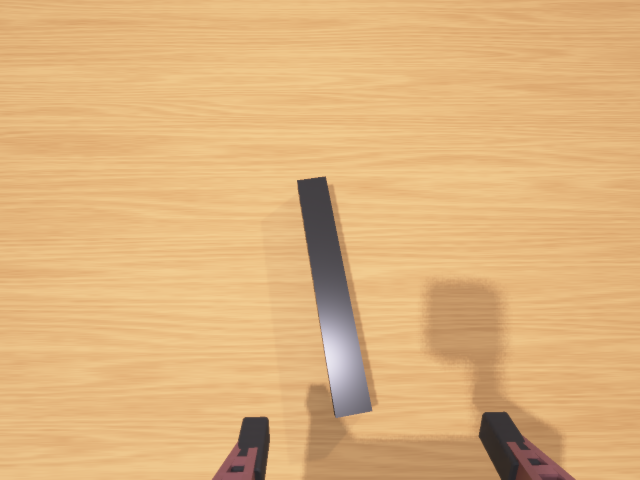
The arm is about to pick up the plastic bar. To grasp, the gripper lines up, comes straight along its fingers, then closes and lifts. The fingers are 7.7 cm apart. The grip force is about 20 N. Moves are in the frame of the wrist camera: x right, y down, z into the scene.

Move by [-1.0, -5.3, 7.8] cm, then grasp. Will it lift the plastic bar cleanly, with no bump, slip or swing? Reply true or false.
true

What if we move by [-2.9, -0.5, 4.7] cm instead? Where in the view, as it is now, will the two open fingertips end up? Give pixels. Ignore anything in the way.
[224, 368] and [380, 365]

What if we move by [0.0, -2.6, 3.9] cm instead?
[281, 329] and [443, 326]
